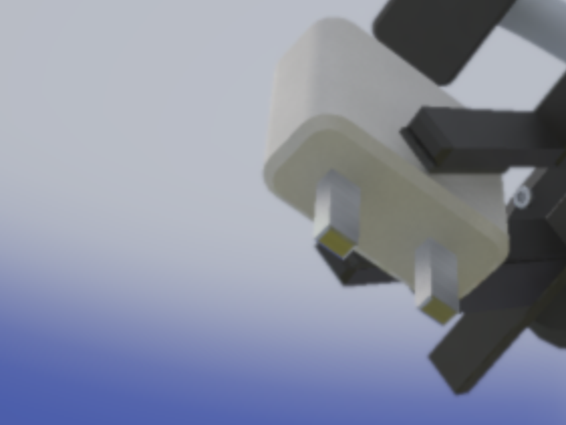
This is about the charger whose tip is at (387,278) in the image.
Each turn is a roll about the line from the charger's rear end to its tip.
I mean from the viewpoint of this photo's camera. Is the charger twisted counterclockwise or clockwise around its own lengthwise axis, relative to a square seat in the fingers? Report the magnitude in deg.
clockwise, 7°
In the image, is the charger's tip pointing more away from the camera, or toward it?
toward
